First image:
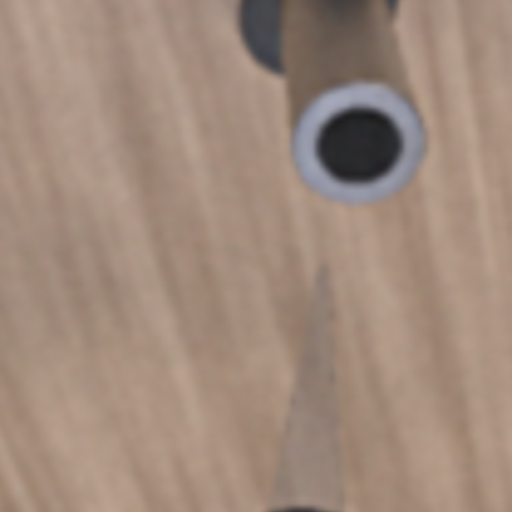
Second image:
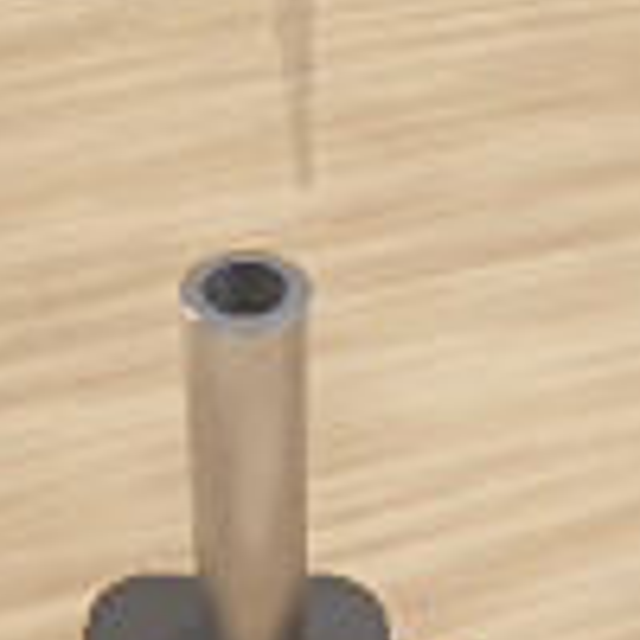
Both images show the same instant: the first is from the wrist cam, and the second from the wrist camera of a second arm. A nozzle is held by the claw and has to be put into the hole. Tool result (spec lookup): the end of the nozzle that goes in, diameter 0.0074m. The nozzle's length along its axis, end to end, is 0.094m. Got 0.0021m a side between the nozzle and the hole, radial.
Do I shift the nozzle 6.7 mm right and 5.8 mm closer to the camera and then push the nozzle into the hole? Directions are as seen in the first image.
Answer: Not yet. Swing the nozzle's rear end 5° right and 5° farther from the camera, pivoting on its tip. Then make that move, and guide it straight in.
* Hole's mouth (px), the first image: (359, 146)
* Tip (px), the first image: (323, 270)
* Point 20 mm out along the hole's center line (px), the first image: (373, 219)
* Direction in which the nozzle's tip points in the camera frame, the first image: [-0.04, -0.46, 0.89]
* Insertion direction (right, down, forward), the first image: [-0.14, -0.52, 0.84]
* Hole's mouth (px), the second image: (245, 288)
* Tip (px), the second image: (303, 189)
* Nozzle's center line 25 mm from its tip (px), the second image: (295, 28)
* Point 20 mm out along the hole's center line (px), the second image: (243, 167)
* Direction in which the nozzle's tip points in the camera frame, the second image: [0.01, 0.56, 0.83]
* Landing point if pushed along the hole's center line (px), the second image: (302, 312)
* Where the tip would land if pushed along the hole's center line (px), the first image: (314, 192)

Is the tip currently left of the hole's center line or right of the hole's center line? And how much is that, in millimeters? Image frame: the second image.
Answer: Right, 7.5 mm

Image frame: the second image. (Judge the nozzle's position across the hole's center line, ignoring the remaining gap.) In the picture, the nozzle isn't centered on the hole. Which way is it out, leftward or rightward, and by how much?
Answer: Rightward, 7.5 mm
